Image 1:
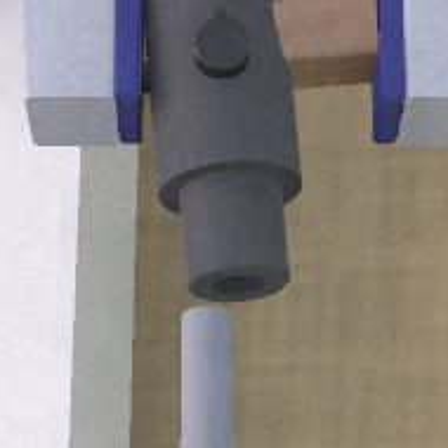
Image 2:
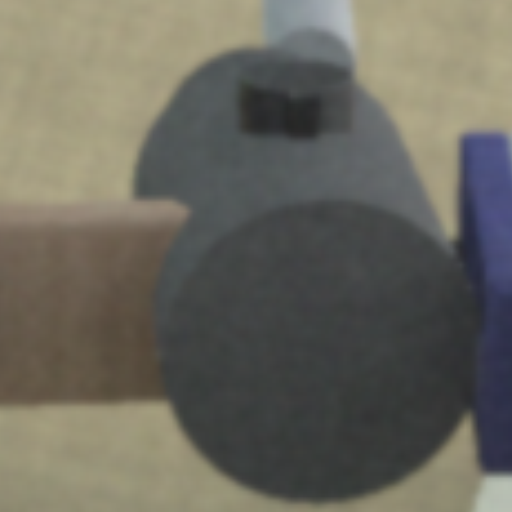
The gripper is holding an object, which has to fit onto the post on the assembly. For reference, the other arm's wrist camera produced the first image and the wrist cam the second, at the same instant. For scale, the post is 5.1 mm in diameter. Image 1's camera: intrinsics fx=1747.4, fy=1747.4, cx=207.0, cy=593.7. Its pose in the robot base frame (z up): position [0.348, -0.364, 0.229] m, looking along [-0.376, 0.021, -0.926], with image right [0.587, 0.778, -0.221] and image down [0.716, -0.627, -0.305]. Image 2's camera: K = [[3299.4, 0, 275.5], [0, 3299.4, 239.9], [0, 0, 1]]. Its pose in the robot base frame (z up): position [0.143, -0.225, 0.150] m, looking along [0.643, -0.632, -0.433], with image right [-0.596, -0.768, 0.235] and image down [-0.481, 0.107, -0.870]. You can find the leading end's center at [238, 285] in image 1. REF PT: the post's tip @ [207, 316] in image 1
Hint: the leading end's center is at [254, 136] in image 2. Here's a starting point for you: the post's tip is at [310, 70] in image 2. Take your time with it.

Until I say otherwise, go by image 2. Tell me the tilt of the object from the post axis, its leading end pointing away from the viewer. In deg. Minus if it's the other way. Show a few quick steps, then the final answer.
If it were straight, the object would be seen about 21° from end-on
It's seen about 18° from end-on
Its tail end leans 21 - 18 = 3° toward the viewer, so its leading end points away from the viewer
Final answer: +3
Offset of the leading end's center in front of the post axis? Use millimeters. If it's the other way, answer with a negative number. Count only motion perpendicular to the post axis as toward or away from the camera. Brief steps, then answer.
Image 2: leading end at [254, 136], post at [310, 70]
Image 1: leading end at [238, 285], post at [207, 316]
Let g be the gap along the axis, d the offset away from image 2's camera, and s the offset to the right in image 2
s ≈ -3.3 mm
In image 2 it looks 3.4 mm out along the axis: 0.34 g + 0.94 d + 0.02 s = 3.4
In image 1 it looks 3.1 mm out along the axis: 0.92 g - 0.39 d + 0.02 s = 3.1
Solving: g = 4.3 mm, d = 2.1 mm
Final answer: -2.1
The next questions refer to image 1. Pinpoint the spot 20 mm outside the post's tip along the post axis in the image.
[207, 132]
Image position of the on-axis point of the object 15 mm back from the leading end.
[226, 144]
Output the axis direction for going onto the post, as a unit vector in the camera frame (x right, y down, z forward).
[0.00, 0.97, -0.25]
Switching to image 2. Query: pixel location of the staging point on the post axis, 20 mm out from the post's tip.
[320, 205]
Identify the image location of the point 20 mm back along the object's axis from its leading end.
[291, 253]
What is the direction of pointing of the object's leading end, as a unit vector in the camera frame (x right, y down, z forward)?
[-0.10, -0.32, 0.94]
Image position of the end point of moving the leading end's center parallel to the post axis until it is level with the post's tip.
[253, 108]
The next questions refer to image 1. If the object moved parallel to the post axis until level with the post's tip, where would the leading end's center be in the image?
[239, 325]
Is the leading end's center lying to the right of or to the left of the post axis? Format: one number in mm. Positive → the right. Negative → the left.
+3.1
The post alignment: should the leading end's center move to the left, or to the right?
Left
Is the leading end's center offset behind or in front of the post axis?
Behind
